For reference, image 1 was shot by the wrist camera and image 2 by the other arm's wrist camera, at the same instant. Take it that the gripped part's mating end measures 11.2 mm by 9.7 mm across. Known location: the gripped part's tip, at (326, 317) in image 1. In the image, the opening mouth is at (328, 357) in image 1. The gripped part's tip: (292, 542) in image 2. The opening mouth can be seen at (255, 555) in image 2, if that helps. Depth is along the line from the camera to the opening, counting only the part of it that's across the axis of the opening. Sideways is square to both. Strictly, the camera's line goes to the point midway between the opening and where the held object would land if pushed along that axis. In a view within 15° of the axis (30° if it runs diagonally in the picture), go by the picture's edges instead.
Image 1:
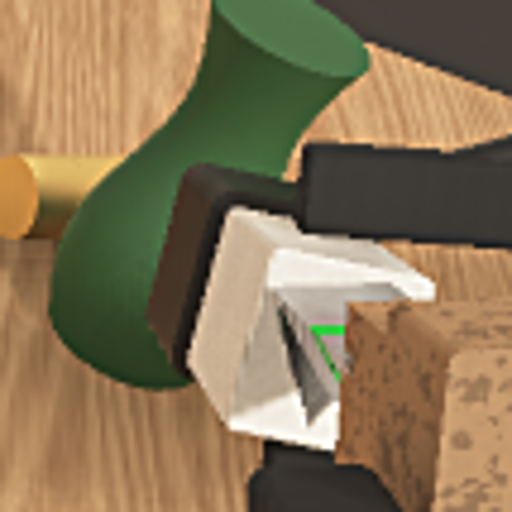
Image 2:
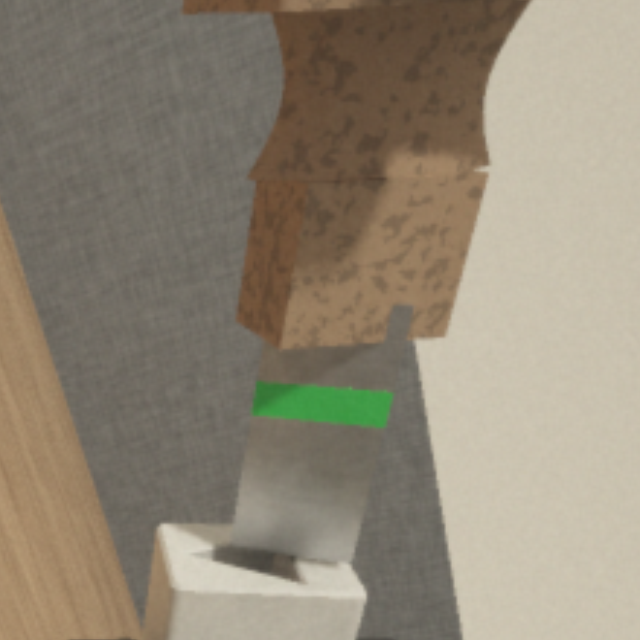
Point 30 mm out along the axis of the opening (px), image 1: (425, 461)
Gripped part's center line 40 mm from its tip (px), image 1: (488, 473)
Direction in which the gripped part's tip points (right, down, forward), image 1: [-0.06, -0.37, 0.93]
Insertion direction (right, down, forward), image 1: [-0.02, -0.34, 0.94]
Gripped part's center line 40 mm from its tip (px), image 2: (387, 75)
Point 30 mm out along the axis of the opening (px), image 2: (318, 227)
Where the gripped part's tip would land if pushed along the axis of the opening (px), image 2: (291, 550)
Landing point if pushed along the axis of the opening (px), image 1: (324, 315)

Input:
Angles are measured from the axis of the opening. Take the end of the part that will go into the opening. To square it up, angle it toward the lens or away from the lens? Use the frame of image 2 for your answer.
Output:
Toward the lens

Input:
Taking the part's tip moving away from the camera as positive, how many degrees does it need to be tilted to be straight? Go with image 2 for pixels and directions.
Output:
-3°

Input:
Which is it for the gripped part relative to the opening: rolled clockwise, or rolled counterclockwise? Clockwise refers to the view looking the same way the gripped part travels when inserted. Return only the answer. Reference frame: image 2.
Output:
Counterclockwise

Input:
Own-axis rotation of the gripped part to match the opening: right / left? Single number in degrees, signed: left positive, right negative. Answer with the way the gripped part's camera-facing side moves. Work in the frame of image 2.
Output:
13

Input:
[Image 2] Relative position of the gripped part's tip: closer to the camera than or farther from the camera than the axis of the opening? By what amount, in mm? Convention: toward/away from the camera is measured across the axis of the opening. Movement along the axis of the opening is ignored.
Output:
Farther, 2.5 mm

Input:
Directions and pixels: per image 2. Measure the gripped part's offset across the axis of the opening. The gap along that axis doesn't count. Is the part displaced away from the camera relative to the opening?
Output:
Yes

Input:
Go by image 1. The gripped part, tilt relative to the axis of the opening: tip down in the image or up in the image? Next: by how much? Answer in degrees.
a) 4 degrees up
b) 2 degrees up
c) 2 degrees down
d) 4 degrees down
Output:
b

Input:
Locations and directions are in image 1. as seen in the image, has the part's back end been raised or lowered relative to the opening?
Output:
it's been lowered.
